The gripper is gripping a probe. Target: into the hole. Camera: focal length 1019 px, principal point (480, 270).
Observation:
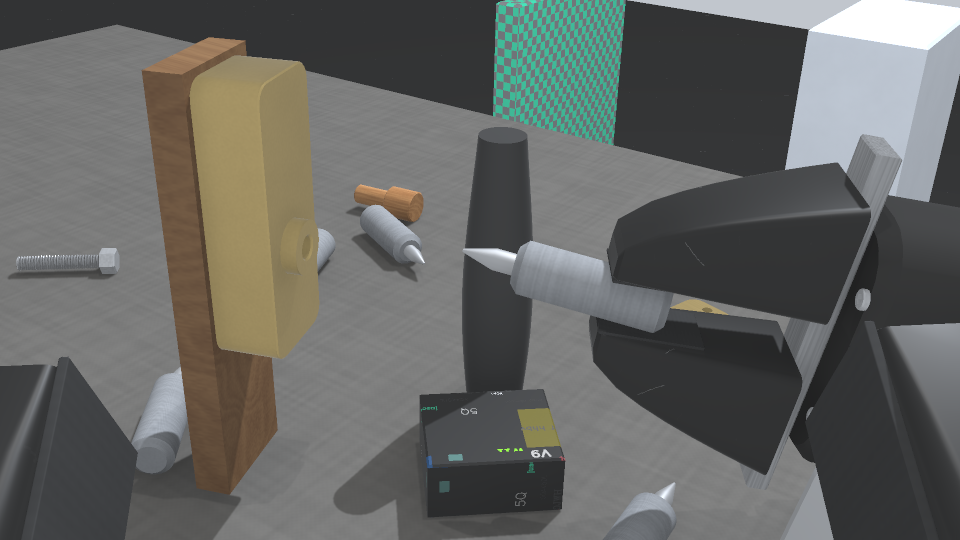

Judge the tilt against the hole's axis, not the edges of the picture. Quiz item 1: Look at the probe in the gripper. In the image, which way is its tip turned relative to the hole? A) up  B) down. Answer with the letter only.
A
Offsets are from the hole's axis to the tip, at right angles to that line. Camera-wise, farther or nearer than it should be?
Nearer
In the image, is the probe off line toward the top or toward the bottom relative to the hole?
Toward the top
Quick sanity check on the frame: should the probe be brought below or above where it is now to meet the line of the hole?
Below
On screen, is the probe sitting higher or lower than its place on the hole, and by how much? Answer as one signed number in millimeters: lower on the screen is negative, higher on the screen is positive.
+4.8 mm
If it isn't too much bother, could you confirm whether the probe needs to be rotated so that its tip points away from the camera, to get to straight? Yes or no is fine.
Yes
